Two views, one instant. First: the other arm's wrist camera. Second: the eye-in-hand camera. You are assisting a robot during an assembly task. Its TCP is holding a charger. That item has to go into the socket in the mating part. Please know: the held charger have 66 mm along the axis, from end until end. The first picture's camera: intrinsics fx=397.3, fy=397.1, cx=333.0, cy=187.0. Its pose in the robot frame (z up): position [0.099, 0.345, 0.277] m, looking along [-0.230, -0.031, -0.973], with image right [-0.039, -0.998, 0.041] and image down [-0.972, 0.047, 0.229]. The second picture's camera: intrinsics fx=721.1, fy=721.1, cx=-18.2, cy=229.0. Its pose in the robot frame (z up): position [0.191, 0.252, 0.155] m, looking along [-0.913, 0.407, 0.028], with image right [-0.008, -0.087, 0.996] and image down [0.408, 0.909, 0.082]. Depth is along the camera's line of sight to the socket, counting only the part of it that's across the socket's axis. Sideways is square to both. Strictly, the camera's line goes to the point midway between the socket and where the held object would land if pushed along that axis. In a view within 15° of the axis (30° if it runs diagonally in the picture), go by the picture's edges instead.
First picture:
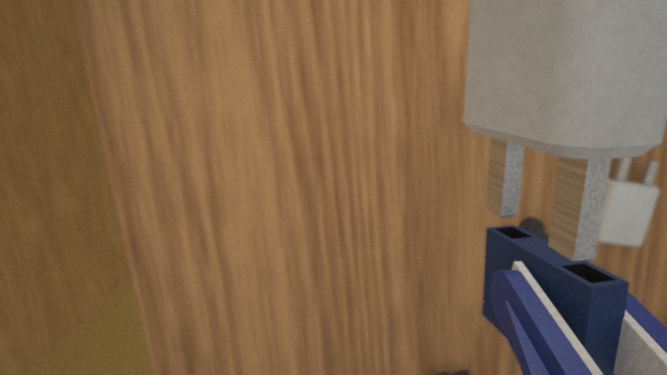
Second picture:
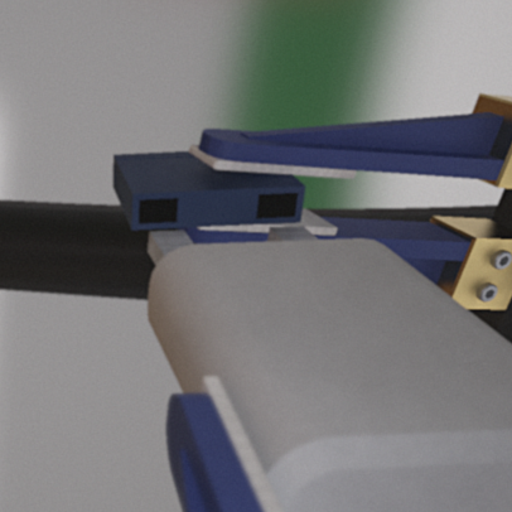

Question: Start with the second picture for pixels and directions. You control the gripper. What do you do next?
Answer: Tilt the charger's tail end 3° left, pivoting on its tip. Move the charger 4 mm up in the image. Then slide it straight in.
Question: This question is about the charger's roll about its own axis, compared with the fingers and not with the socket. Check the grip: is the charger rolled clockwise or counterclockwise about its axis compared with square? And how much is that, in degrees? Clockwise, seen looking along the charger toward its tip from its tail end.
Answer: 0°
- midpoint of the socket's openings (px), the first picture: (545, 250)
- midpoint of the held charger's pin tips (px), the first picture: (530, 231)
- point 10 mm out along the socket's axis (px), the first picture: (549, 203)
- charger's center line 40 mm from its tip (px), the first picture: (555, 16)
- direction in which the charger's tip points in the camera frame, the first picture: [0.03, 0.96, 0.28]
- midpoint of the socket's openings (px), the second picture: (217, 208)
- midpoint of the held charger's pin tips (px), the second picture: (224, 237)
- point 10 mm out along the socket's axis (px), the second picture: (233, 230)
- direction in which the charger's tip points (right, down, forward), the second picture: [-0.04, -0.41, 0.91]
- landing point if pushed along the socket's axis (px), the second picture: (217, 227)
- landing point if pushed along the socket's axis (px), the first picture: (529, 252)
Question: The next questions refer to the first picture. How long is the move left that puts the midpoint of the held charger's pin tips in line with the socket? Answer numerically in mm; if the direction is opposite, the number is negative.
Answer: -3
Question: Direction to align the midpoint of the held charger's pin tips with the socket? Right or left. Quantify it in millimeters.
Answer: right, 3 mm
